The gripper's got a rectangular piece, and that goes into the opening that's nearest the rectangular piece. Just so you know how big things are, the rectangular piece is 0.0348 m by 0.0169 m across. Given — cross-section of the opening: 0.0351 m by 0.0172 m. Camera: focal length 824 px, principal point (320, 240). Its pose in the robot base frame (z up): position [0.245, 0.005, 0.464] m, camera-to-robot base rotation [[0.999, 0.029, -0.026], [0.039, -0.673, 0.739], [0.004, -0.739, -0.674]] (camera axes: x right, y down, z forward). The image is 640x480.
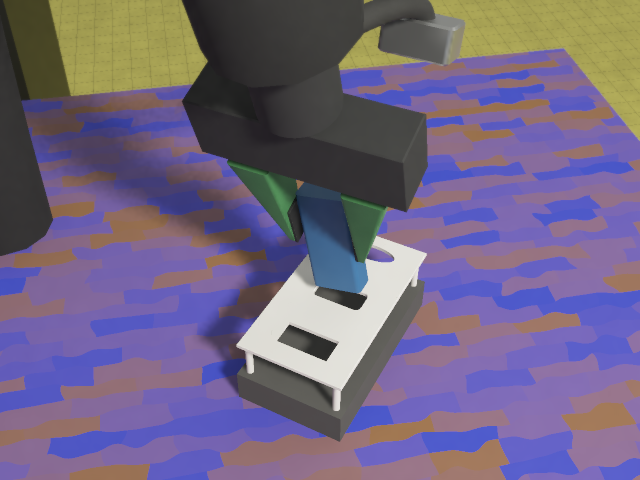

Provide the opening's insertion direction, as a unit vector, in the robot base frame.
[0.00, 0.00, -1.00]
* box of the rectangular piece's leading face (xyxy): [313, 269, 370, 294]
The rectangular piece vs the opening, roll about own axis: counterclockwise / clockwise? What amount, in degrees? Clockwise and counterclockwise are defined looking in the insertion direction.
counterclockwise, 3°
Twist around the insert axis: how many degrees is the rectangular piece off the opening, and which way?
3°, counterclockwise
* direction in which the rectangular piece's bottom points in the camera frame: [0.16, 0.79, 0.59]
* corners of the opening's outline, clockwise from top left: (323, 277), (368, 294), (358, 310), (312, 293)
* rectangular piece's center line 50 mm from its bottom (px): (330, 221)
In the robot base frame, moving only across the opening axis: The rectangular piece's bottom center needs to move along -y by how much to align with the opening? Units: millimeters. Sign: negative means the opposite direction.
-1.2
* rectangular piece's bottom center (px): (341, 281)
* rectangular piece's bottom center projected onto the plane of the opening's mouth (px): (341, 295)
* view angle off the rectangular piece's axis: 51°
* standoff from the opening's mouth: 13.2 mm
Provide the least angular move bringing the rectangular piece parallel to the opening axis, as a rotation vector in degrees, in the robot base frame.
[6, 10, 0]
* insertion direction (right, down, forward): [0.00, 0.74, 0.67]
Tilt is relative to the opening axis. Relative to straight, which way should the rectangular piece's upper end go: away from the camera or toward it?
Its upper end should go toward the camera.
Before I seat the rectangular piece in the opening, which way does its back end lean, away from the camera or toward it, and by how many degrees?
Away from the camera, by 6 degrees.
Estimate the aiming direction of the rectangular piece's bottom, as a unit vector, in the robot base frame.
[0.17, -0.10, -0.98]
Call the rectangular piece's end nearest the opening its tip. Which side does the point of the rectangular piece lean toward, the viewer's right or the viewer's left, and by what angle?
The viewer's right, 10°
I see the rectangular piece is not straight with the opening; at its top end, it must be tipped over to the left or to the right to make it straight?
It must be tipped to the right.
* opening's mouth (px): (340, 294)
